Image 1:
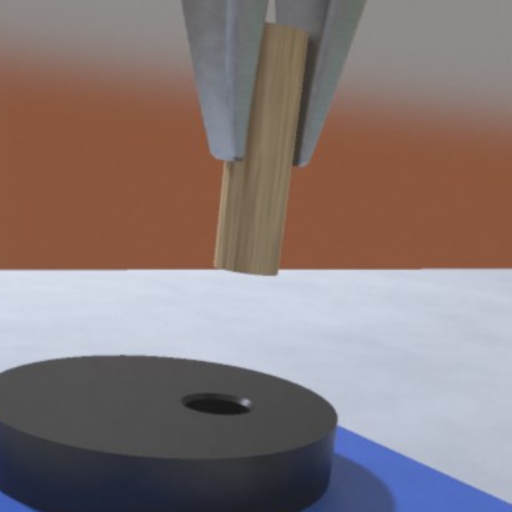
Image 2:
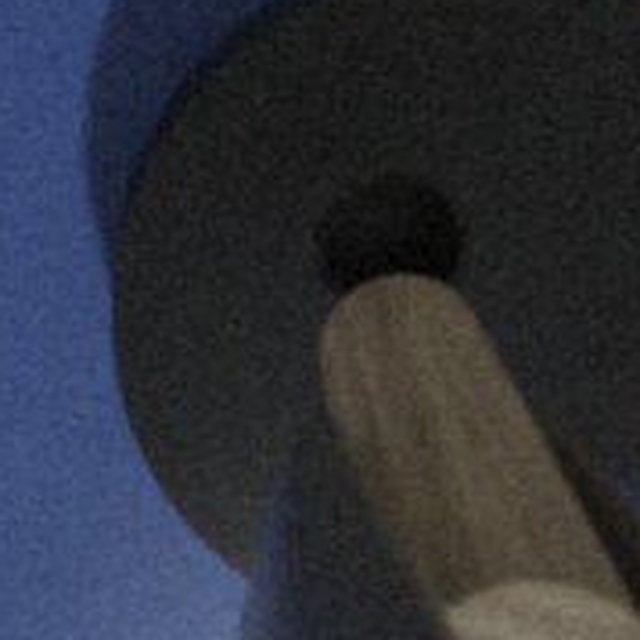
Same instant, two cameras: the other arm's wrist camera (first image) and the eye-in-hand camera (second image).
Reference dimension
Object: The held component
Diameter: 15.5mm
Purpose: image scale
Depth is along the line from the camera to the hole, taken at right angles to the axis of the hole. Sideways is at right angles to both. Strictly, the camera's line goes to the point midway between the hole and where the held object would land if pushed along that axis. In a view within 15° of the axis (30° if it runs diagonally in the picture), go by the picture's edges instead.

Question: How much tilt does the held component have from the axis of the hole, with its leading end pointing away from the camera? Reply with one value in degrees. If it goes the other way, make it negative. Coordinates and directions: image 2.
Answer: 1
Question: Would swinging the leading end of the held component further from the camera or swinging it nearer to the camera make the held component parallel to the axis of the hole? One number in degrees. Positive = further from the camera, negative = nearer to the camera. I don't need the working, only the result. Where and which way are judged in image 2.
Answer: -1
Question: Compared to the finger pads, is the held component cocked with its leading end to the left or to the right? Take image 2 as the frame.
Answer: Right
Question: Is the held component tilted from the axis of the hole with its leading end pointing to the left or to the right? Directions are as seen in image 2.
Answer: Right
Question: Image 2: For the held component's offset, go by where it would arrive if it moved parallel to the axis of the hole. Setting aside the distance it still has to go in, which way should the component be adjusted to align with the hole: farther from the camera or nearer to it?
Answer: Farther
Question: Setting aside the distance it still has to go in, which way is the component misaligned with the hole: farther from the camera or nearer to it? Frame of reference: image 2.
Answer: Nearer
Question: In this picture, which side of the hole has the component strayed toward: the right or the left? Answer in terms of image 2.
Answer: It has strayed toward the left.
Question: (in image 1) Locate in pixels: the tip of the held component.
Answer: (245, 270)
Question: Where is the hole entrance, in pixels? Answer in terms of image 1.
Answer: (218, 403)
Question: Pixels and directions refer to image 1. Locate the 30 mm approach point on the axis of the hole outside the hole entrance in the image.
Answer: (227, 282)
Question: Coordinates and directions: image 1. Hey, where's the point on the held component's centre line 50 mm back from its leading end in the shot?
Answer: (272, 41)
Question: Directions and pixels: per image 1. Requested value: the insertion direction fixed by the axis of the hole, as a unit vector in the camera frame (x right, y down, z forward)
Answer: [-0.11, 0.93, 0.35]
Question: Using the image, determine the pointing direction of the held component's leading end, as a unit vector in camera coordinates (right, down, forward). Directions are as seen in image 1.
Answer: [-0.14, 0.93, 0.33]
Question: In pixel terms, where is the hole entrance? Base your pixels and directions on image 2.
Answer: (394, 248)
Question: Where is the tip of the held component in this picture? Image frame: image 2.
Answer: (401, 353)
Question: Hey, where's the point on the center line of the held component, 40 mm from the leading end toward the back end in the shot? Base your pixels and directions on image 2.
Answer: (487, 584)
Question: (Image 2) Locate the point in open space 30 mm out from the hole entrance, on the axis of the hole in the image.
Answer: (448, 343)
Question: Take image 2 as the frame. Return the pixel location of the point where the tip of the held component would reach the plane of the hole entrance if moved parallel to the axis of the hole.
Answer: (352, 246)
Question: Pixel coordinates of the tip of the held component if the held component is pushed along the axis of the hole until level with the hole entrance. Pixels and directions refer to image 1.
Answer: (234, 401)
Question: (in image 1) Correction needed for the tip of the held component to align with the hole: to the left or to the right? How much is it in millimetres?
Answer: Left, 4.1 mm
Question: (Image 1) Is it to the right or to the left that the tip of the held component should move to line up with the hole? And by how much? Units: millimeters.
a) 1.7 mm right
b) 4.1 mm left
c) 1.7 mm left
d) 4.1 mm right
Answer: b
